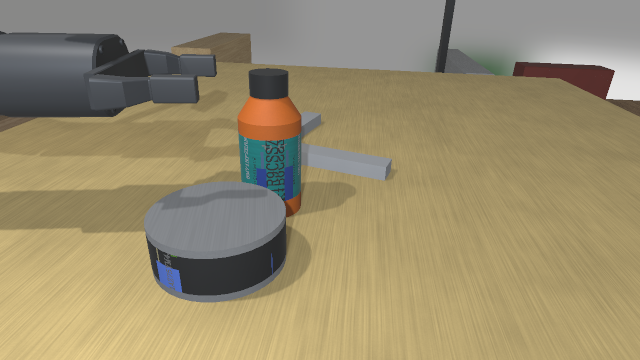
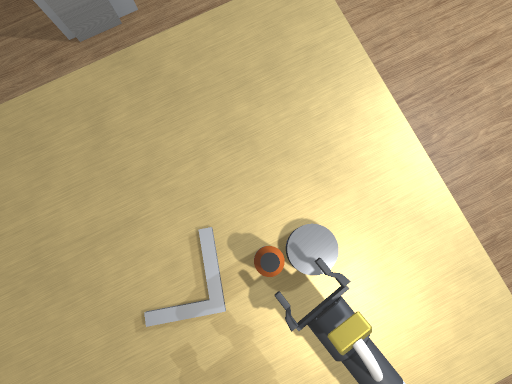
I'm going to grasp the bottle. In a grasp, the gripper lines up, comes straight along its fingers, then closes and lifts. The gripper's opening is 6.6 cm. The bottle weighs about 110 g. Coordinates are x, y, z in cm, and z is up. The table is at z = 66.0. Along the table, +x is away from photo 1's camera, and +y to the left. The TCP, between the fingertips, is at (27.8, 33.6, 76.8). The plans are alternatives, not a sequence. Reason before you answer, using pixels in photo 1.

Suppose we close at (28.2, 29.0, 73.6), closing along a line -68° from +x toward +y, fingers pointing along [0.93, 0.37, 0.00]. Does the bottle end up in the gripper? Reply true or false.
Open fingertips: (232, 126) and (323, 118)
Their height above the table: 7.6 cm
Way in: clear.
The fingers overlap it by 0.4 cm from their tips.
They meet a corner or a slope.
That's too steep for friction to hold.
Answer: false

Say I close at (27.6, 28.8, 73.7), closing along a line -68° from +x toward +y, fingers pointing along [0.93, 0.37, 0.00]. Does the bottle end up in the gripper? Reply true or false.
Open fingertips: (232, 128) and (324, 119)
Their height above the table: 7.7 cm
Way in: clear.
Between the pads: nothing. They close 0.3 cm short of it.
Answer: false

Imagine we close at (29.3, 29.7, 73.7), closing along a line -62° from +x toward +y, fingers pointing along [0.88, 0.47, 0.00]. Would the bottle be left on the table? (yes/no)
Open fingertips: (225, 122) and (310, 111)
Their height above the table: 7.7 cm
Way in: clear.
The fingers overlap it by 1.7 cm from their tips.
Width at the pads: 4.4 cm
Once gripped, the pads press on it about 20° from head-on.
Weight: about 110 g
Center of mass: (270, 152)
The pads can hold that.
Answer: no

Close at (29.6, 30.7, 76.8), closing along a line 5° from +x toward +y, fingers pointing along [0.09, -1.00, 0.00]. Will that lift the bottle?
Open fingertips: (258, 63) and (253, 82)
Their height above the table: 10.8 cm
Way in: clear.
The fingers overlap it by 0.6 cm from their tips.
They meet a corner or a slope.
That's too steep for friction to hold.
Answer: No.

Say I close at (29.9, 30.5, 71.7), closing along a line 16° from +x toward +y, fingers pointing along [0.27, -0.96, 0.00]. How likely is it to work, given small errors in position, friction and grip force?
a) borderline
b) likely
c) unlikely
Open fingertips: (256, 126) and (269, 156)
Their height above the table: 5.7 cm
Way in: clear.
The fingers overlap it by 1.7 cm from their tips.
Width at the pads: 4.4 cm
Once gripped, the pads press on it about 20° from head-on.
Weight: about 110 g
Center of mass: (270, 152)
The pads can hold that.
Answer: b

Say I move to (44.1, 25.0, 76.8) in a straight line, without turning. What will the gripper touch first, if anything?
Path of the gripper's tip: (207, 75) to (331, 46)
Height above the table: 10.8 cm to 10.8 cm
After 5.2 cm, a finger hits the bottle at (252, 82).
Answer: The bottle
